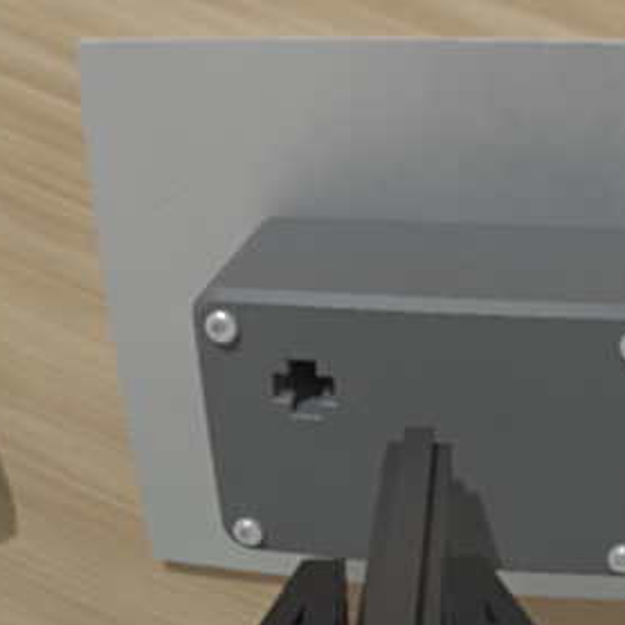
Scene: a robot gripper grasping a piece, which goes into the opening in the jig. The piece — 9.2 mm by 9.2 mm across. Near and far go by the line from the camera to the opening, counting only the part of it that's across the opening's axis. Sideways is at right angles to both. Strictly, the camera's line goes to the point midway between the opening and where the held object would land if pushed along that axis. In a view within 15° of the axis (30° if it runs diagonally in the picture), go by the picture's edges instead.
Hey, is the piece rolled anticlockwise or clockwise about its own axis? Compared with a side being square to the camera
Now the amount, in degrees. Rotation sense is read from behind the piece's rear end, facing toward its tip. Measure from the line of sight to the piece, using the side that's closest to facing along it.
6 degrees anticlockwise

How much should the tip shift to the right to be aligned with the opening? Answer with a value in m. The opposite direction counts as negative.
-0.0192

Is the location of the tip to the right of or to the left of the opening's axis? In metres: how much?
0.0192 m right

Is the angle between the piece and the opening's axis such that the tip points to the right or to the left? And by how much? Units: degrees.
5 degrees left

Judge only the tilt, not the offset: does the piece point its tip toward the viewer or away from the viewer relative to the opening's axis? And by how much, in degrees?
4 degrees away

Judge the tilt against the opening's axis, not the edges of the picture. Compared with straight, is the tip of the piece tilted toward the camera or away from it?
The tip is tilted 4° away from the camera.

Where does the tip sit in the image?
[419, 453]

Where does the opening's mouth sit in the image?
[303, 388]

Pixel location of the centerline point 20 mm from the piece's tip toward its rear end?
[410, 534]

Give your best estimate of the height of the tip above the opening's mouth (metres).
0.0079

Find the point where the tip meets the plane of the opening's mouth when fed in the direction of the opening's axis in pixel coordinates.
[428, 424]
